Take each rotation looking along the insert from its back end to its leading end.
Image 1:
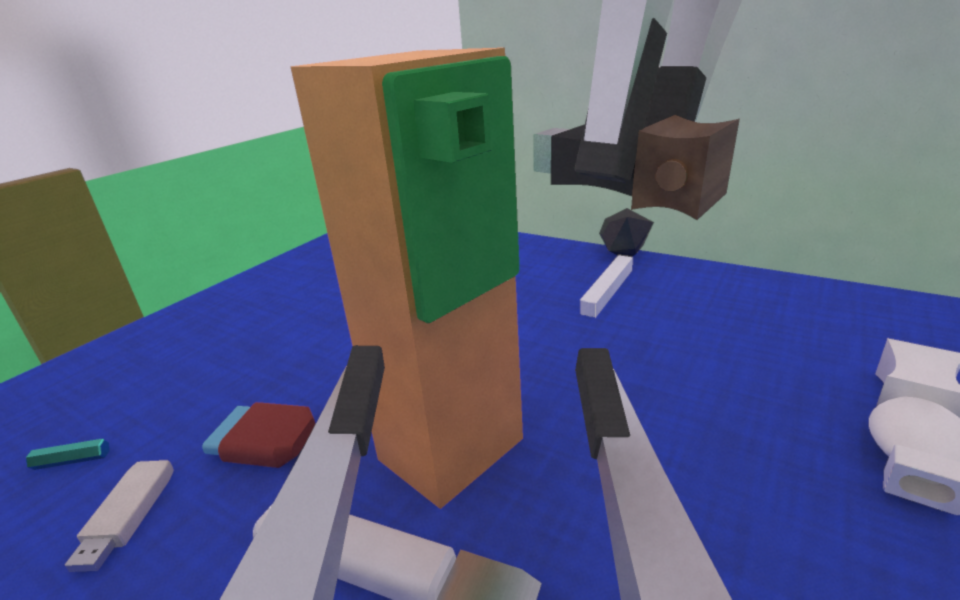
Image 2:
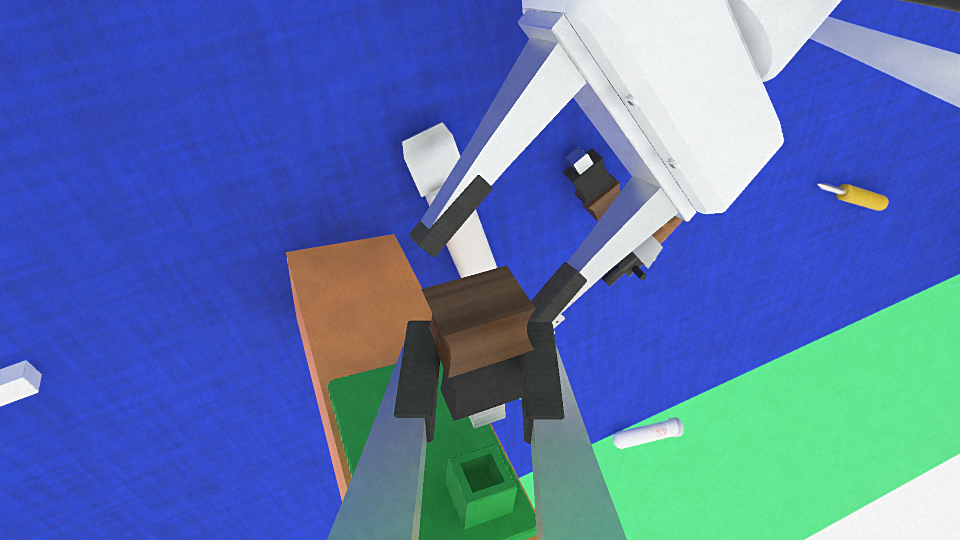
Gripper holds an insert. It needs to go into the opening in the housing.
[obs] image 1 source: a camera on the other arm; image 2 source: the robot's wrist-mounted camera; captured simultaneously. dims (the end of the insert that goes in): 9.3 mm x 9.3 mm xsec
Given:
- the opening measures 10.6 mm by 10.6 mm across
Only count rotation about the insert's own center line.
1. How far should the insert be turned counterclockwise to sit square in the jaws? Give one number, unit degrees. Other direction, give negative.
-21.5
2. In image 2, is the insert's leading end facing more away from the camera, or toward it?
Away
